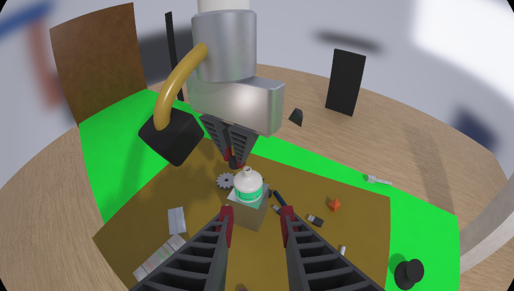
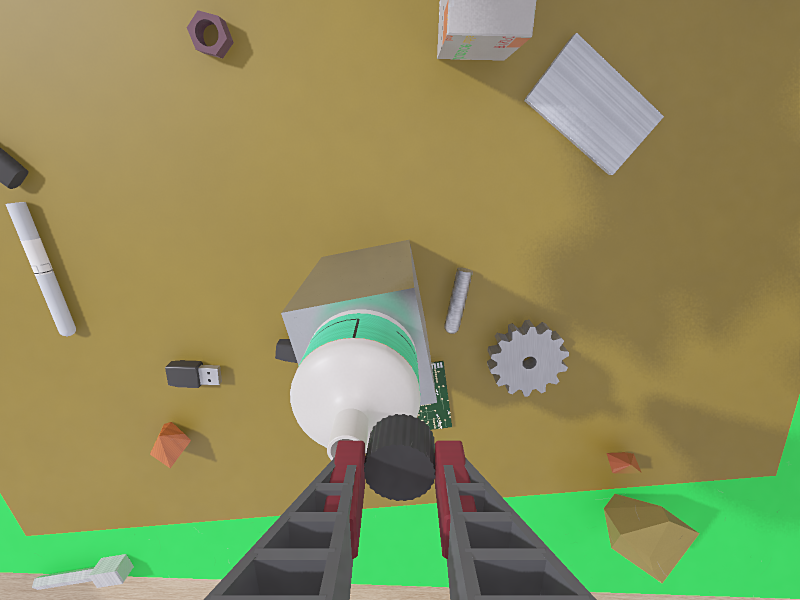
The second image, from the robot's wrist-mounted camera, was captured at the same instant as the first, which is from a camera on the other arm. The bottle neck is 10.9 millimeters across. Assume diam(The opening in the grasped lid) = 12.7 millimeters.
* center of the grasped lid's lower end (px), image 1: (234, 165)
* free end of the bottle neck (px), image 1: (247, 168)
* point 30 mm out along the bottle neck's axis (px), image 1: (246, 152)
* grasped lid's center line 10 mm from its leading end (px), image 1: (234, 160)
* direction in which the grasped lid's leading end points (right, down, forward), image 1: [-0.05, 0.77, 0.64]
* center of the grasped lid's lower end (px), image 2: (401, 441)
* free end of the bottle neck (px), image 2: (346, 451)
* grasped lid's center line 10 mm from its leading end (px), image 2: (399, 469)
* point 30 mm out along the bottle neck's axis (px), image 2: (328, 553)
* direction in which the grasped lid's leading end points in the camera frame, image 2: [0.06, -0.35, 0.93]
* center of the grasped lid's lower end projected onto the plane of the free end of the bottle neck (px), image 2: (401, 429)
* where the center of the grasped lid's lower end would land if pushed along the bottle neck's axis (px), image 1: (235, 167)

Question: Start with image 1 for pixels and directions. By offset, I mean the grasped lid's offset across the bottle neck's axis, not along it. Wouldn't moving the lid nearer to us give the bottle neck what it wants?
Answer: Yes

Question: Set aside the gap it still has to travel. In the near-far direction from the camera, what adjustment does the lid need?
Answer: Move it nearer the camera.

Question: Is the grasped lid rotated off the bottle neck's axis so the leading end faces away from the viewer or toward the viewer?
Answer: away
